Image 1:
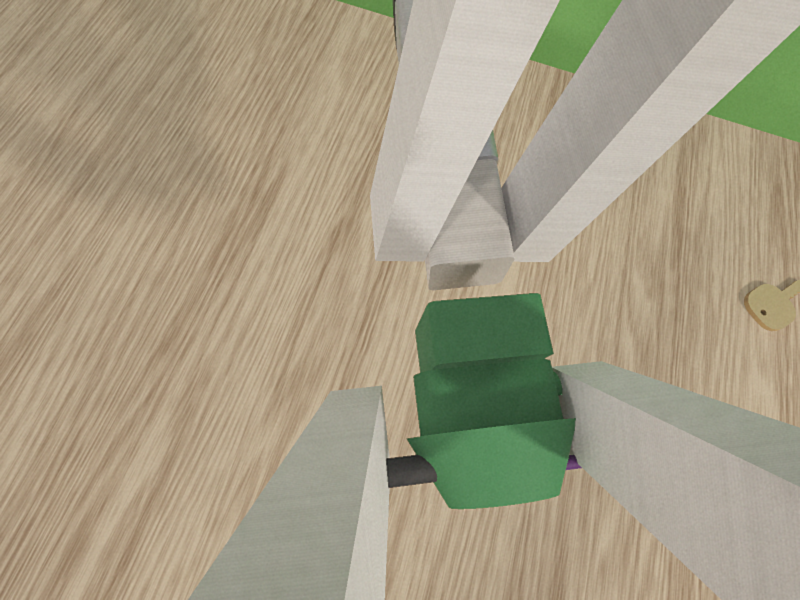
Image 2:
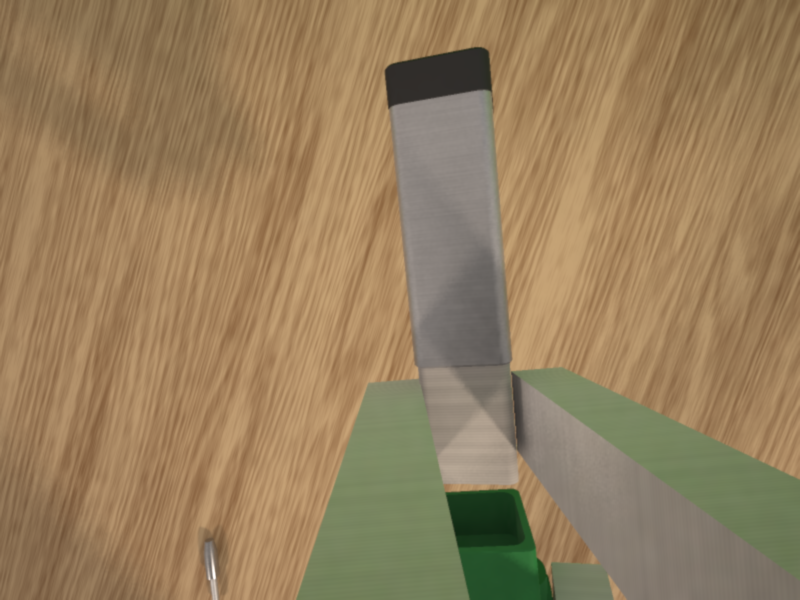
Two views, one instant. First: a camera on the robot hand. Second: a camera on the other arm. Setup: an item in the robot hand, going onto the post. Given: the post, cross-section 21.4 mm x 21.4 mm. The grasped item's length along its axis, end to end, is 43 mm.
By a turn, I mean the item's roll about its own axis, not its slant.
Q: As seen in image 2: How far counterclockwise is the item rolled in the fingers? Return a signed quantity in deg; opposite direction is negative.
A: 6.8
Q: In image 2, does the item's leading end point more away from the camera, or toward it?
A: toward
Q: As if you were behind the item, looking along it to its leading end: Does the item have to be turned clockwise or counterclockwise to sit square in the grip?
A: counterclockwise
